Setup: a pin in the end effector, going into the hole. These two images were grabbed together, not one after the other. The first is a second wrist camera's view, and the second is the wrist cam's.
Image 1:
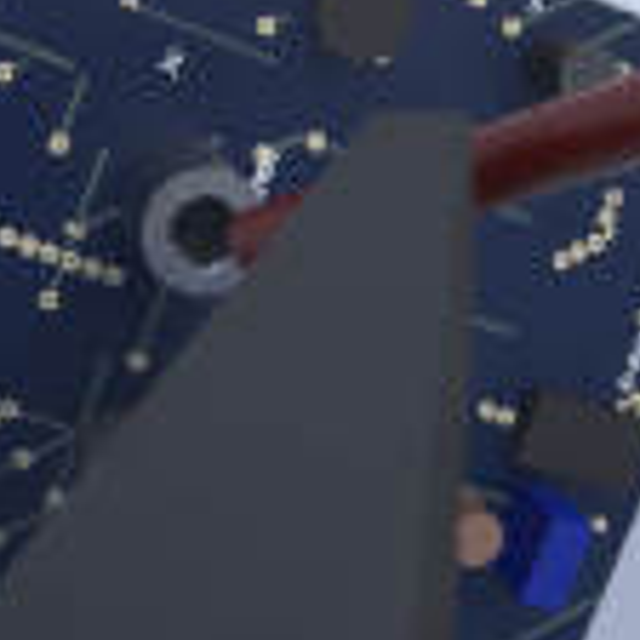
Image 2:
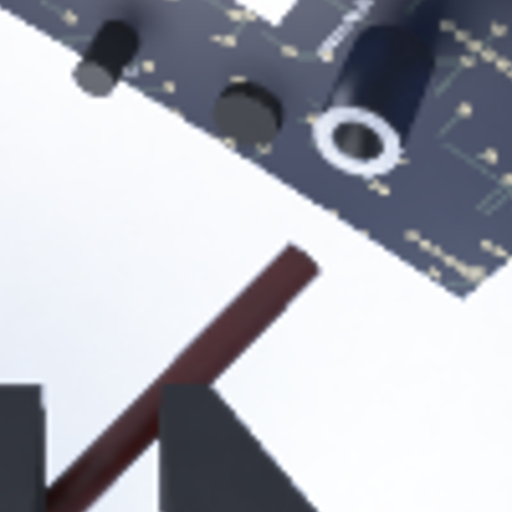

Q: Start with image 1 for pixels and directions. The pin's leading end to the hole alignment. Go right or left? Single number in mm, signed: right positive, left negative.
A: -0.6

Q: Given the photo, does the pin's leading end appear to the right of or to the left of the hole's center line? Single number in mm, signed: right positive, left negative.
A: 0.6

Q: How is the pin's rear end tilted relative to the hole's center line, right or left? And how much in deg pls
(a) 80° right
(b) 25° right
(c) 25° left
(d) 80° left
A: b

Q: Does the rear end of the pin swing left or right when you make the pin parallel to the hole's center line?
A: Left

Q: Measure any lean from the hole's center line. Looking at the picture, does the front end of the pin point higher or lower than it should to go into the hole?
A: lower

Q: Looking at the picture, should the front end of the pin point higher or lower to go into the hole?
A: higher

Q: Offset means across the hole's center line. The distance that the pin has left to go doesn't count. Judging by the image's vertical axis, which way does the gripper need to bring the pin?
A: Down

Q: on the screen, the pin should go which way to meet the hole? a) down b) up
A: a

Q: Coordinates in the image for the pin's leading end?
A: (257, 243)

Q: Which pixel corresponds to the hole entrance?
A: (206, 232)

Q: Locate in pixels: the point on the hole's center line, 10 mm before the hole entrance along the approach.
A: (236, 270)

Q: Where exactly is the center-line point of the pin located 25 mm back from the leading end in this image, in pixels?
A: (558, 145)

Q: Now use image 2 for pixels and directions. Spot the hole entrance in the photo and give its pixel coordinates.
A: (357, 142)

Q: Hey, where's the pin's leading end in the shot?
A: (305, 258)

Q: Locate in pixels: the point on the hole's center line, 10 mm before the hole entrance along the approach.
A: (326, 213)

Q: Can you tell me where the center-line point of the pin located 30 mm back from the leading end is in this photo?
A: (72, 493)

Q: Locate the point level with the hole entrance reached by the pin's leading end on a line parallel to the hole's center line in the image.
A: (348, 158)

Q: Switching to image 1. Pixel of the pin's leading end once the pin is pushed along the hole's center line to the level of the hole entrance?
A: (213, 193)

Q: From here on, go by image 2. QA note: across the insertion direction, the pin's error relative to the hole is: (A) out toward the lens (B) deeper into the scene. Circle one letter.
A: B

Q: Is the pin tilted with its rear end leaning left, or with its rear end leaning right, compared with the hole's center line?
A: Left
